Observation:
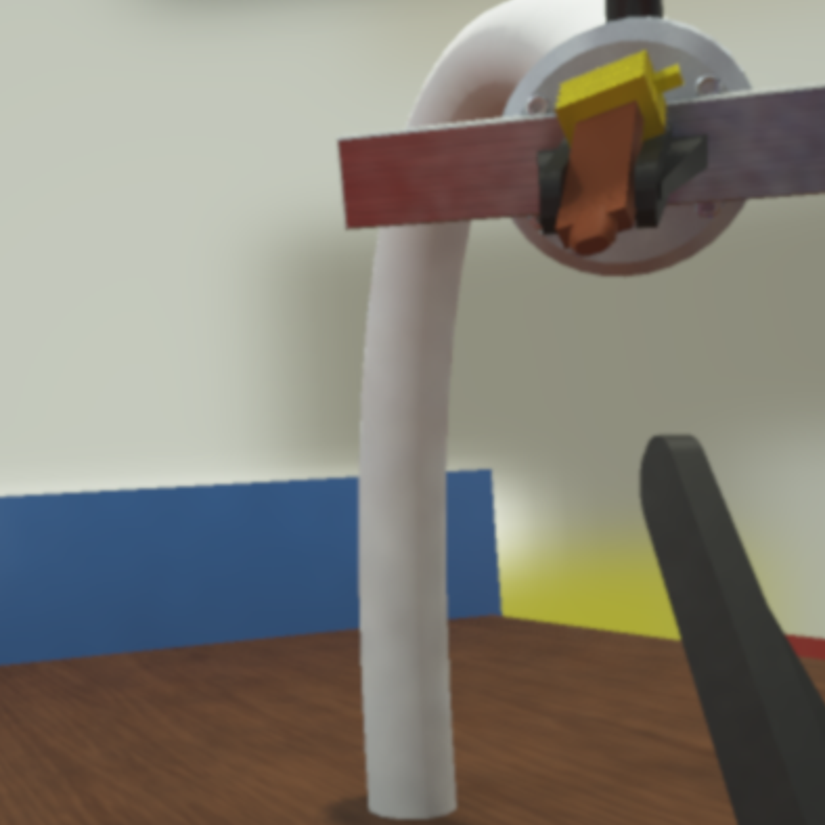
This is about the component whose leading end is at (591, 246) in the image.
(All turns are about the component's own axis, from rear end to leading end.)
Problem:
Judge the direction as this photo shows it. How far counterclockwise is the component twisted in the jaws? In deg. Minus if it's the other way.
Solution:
16
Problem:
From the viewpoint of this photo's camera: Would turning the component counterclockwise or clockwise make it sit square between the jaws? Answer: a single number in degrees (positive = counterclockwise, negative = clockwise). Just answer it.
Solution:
-16
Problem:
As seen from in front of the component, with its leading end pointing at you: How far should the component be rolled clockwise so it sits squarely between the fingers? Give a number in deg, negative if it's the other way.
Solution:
16
